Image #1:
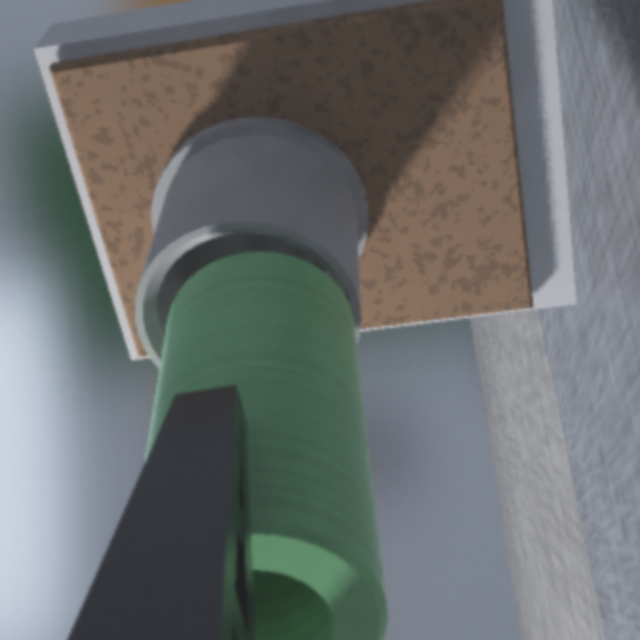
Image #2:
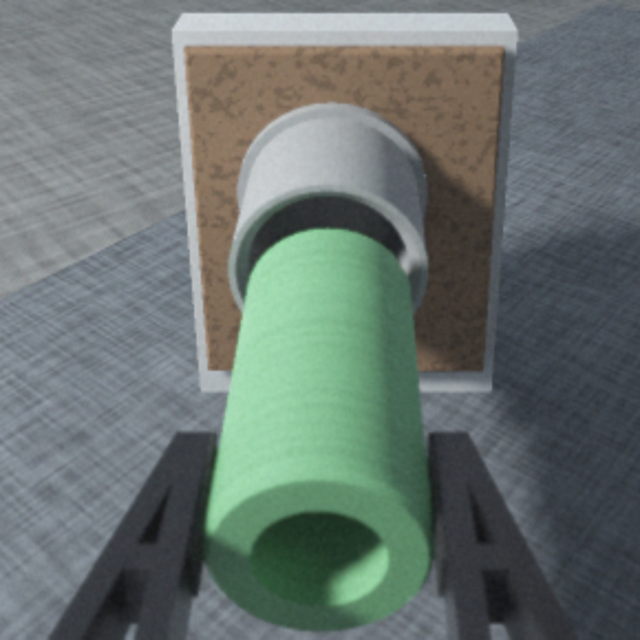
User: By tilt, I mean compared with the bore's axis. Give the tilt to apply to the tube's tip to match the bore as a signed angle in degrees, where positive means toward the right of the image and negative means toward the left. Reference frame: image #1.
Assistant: +3°
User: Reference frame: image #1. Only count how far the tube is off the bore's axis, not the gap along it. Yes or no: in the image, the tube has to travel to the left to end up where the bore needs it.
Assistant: Yes
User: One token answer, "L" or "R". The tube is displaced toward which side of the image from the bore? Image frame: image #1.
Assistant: R
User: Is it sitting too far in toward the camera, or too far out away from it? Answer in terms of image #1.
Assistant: Too far in toward the camera
